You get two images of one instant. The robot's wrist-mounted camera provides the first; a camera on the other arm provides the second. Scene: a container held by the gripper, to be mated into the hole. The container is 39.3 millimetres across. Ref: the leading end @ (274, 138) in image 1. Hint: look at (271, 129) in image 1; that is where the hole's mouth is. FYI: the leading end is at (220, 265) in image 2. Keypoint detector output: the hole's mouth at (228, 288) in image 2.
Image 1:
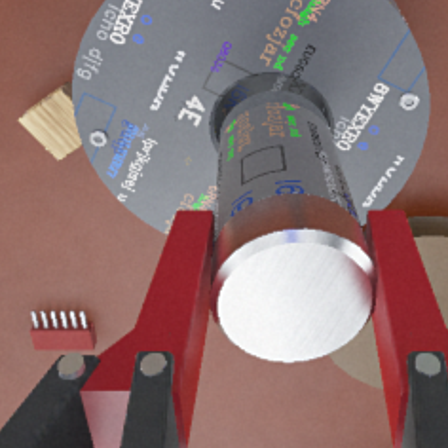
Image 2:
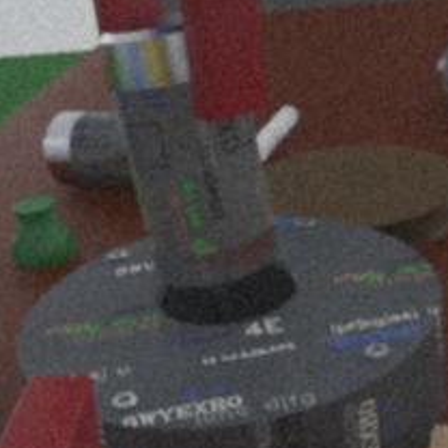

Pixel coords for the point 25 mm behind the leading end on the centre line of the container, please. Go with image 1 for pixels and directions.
(279, 176)

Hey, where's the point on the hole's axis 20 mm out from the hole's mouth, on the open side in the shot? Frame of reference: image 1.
(269, 158)

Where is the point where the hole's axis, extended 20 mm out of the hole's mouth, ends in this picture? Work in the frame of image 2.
(220, 231)

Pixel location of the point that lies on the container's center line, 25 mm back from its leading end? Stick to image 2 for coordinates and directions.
(203, 191)

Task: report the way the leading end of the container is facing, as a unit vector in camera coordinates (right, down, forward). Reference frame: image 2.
[0.18, 0.94, 0.28]

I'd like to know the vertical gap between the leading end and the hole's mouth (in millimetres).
8.2

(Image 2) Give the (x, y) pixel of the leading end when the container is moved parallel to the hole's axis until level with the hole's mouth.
(223, 287)

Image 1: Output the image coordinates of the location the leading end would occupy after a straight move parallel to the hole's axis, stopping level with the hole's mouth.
(275, 127)

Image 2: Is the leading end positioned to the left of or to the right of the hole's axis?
left

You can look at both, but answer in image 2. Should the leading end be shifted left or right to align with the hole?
right

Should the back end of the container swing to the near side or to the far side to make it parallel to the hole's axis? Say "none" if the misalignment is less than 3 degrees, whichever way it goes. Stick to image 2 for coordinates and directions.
near side

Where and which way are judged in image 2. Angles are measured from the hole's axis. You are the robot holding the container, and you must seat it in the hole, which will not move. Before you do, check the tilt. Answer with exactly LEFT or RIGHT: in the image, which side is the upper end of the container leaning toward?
LEFT

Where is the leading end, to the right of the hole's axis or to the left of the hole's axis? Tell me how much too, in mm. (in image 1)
1.3 mm right
